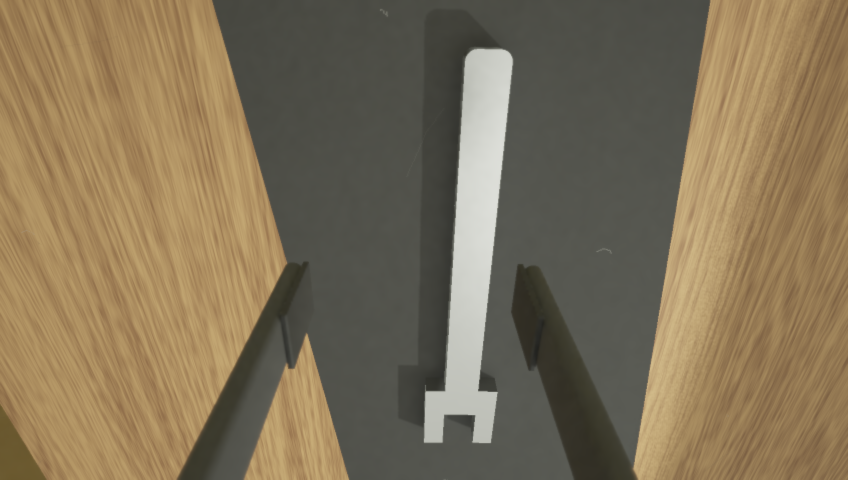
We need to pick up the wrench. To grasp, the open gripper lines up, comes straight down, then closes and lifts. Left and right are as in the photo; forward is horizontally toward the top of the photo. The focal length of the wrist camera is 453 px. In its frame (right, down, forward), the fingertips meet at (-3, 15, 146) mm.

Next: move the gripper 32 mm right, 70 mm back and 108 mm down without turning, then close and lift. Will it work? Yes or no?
Yes

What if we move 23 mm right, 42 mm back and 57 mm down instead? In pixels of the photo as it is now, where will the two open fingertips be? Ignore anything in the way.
(395, 294) and (531, 295)

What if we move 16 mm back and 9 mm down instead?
(322, 310) and (505, 312)

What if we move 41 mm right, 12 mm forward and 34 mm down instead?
(436, 208) and (608, 210)

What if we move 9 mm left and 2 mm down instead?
(286, 282) and (486, 285)

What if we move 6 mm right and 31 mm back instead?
(338, 359) and (522, 360)

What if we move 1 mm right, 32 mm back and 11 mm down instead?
(330, 342) and (503, 344)

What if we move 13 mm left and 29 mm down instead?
(294, 243) and (466, 245)

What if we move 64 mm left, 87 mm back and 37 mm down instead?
(214, 397) and (350, 398)
